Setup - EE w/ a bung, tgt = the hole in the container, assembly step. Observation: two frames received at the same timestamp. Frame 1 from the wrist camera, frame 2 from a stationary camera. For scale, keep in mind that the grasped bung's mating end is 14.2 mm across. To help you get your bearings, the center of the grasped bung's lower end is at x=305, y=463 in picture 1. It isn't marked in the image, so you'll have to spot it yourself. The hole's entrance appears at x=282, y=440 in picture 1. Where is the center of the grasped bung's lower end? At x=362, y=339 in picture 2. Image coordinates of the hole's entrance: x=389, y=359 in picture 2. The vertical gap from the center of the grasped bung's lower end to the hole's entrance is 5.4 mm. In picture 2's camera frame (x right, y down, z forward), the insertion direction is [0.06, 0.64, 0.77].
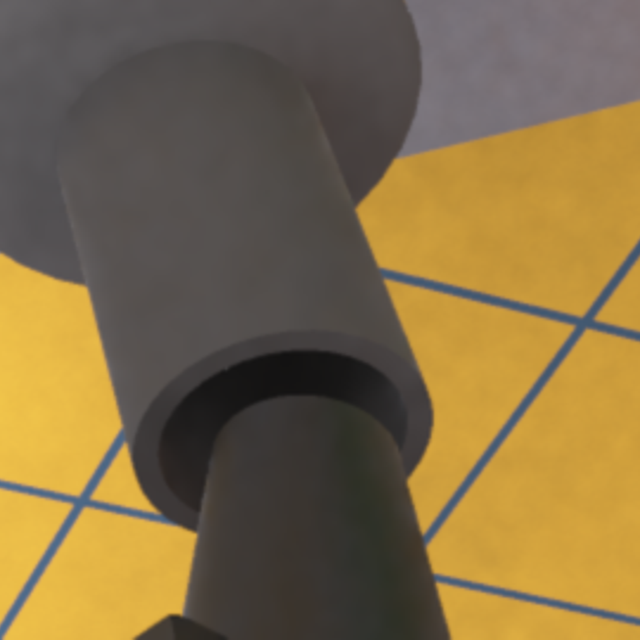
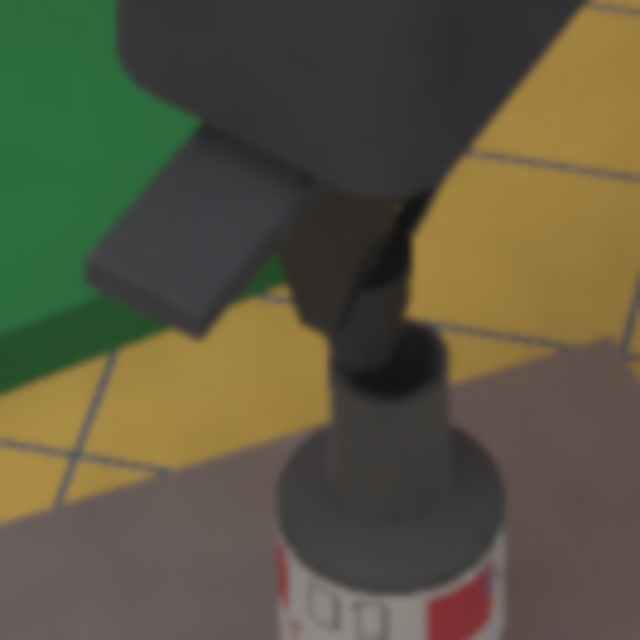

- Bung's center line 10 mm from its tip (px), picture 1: x=312, y=601
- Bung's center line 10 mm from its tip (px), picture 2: x=362, y=304
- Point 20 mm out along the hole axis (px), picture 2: x=388, y=265
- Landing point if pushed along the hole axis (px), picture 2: x=363, y=364
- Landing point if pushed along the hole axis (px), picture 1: x=282, y=393
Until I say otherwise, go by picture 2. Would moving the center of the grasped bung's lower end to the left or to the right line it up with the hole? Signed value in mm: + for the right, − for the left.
4
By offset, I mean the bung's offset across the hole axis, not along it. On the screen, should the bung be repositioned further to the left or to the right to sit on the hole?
It should be repositioned further to the right.
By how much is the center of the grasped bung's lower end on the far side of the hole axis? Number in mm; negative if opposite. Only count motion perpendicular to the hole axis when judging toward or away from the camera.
-1
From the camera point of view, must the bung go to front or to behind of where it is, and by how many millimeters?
To behind, 1 mm
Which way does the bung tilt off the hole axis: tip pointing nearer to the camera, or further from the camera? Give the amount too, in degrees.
Further, 13°
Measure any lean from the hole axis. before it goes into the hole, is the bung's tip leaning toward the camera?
no
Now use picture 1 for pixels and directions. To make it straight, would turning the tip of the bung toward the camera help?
Yes
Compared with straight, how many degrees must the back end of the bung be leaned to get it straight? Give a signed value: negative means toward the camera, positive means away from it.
+5°
